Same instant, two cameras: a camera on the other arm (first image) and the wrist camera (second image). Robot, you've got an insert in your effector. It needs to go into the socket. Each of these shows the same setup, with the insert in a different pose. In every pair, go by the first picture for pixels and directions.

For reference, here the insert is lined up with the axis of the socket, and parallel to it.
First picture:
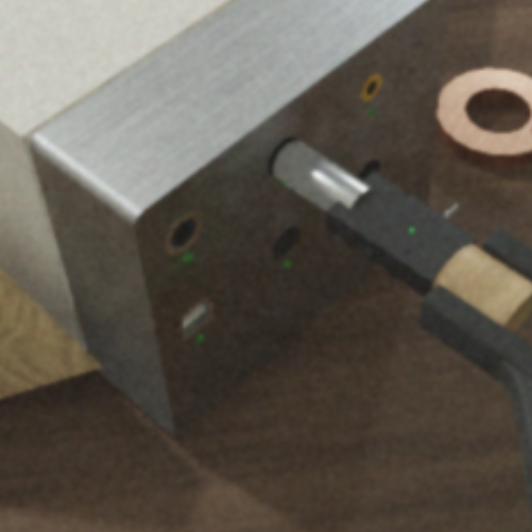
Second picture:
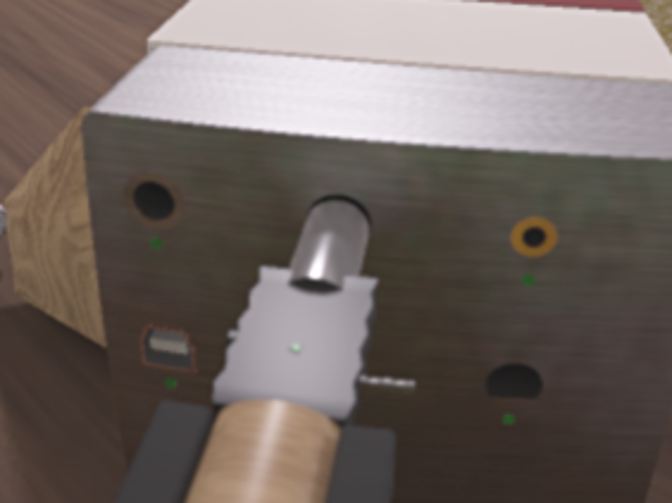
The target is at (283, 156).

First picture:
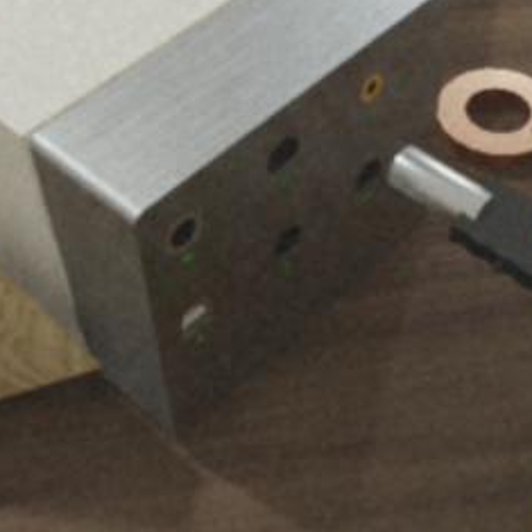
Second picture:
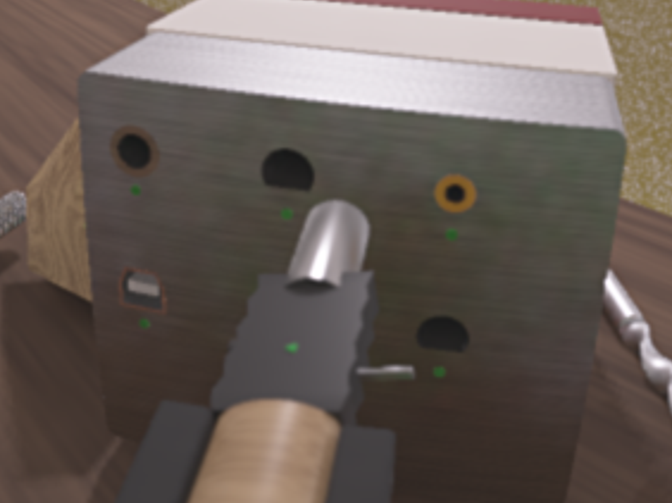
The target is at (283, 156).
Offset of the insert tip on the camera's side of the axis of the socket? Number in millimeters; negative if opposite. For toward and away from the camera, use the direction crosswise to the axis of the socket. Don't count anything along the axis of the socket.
-6

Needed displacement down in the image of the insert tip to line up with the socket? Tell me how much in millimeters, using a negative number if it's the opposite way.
+12

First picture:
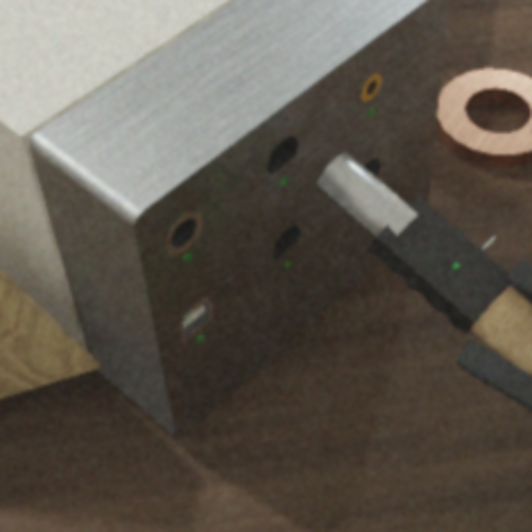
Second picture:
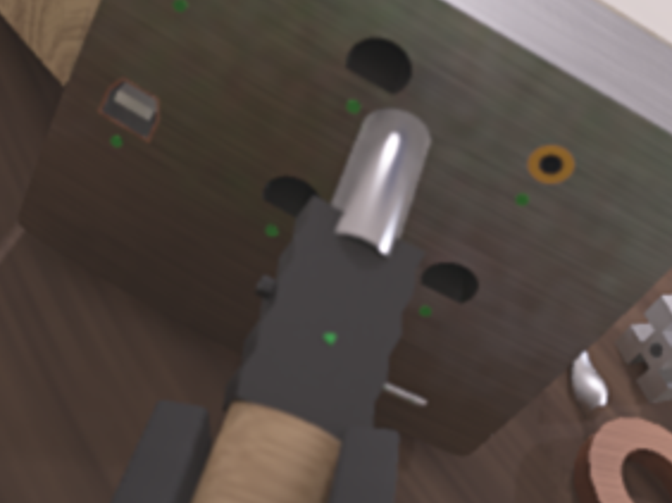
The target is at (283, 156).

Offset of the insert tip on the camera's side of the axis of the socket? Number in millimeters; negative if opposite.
-5

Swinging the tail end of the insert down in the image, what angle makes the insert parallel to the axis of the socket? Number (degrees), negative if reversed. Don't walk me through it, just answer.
-8

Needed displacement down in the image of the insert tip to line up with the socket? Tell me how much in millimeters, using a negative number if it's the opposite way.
+4
